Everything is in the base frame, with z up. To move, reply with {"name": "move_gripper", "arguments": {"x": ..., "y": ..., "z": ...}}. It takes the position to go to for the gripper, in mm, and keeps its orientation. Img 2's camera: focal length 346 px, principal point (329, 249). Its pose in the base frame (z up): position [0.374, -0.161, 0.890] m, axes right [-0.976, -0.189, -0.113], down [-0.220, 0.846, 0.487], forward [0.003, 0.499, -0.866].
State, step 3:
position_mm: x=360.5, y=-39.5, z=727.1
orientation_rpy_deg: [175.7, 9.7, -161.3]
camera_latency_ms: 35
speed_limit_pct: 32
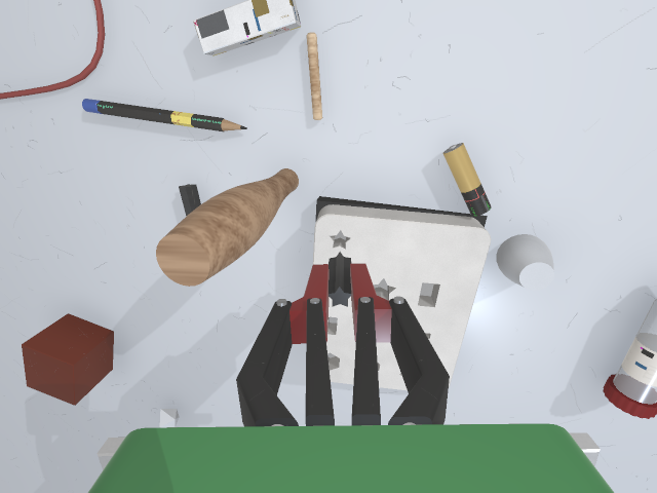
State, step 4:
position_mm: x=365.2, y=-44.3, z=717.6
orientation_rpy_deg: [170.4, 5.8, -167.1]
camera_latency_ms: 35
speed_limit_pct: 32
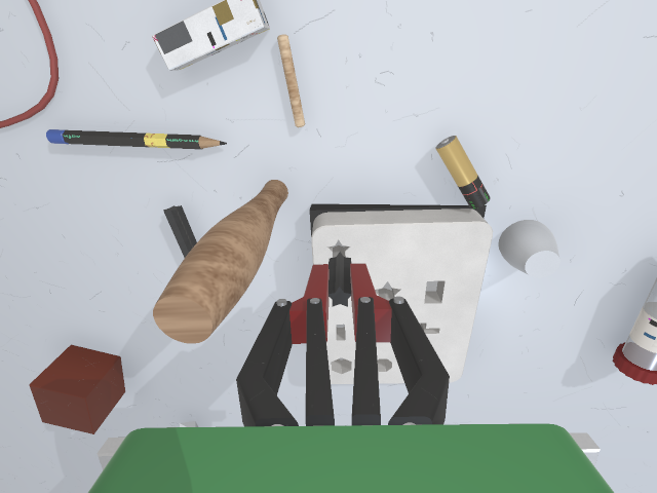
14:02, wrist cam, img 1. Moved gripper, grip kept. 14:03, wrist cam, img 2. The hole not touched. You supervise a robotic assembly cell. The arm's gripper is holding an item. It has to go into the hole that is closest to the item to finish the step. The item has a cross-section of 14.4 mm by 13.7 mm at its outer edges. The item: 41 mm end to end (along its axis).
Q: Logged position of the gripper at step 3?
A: x=360.5, y=-39.5, z=727.1
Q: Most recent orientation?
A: [170.4, 5.8, -167.1]
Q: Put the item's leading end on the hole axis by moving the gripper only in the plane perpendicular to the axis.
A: {"name": "move_gripper", "arguments": {"x": 365.9, "y": -43.7, "z": 717.7}}
